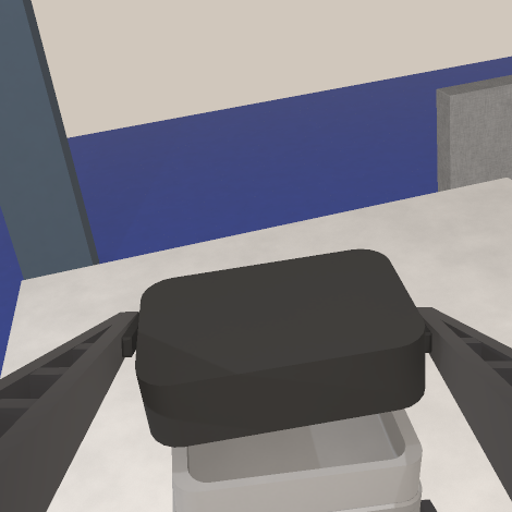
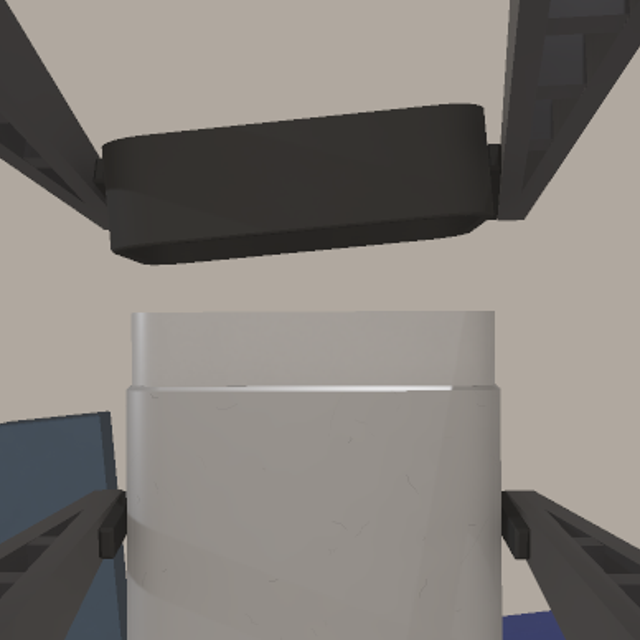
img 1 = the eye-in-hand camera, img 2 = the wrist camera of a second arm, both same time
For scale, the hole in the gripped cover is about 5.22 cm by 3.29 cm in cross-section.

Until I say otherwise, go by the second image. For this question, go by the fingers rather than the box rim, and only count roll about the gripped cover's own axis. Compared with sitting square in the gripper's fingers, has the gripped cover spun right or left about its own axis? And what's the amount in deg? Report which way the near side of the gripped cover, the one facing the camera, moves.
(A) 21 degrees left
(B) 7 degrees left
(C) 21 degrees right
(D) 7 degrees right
D
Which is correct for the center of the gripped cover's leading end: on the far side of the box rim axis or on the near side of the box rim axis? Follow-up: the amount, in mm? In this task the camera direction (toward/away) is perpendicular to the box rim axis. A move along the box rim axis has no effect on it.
far side, 4 mm
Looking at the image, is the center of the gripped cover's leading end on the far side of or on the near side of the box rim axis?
far side
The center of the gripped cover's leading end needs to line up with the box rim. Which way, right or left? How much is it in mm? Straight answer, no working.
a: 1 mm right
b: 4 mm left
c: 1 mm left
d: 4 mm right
a
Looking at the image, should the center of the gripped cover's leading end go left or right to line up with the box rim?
right
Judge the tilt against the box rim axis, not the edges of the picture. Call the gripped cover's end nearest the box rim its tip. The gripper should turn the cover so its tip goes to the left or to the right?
So the tip goes to the left.
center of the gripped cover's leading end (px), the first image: (280, 367)
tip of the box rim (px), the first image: (289, 420)
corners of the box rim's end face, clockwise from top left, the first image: (170, 383), (382, 360), (429, 462), (172, 495)
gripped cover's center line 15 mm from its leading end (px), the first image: (273, 310)
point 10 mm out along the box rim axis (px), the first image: (289, 384)
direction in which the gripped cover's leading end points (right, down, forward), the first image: [0.11, 0.89, 0.43]
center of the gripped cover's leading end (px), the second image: (303, 242)
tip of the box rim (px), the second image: (311, 313)
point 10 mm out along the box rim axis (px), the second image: (311, 248)
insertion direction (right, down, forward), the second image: [0.00, 1.00, -0.01]
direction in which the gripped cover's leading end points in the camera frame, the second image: [0.09, 1.00, -0.01]
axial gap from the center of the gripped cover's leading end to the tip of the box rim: 11 mm
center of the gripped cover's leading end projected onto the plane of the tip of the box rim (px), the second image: (303, 314)
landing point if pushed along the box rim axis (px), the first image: (281, 407)
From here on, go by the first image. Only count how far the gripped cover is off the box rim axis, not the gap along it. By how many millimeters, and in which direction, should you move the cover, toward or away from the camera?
4 mm toward the camera
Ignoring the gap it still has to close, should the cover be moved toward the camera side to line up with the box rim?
Yes
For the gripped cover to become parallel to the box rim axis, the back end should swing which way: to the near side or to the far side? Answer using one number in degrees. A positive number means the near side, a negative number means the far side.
-1
